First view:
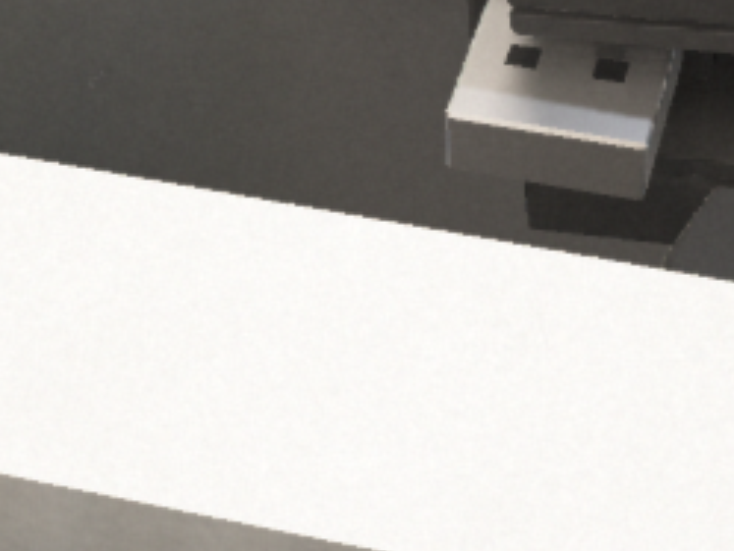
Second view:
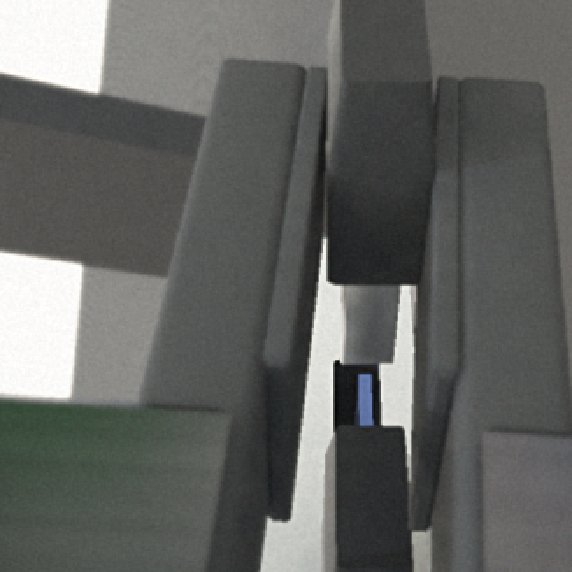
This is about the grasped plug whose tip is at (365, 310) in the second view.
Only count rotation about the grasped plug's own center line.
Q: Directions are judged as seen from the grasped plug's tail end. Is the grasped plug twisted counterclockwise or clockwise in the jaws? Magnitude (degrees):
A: counterclockwise, 5 degrees
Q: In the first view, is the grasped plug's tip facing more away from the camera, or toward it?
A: toward
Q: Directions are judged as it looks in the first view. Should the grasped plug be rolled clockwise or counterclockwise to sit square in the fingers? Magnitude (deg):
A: counterclockwise, 5 degrees
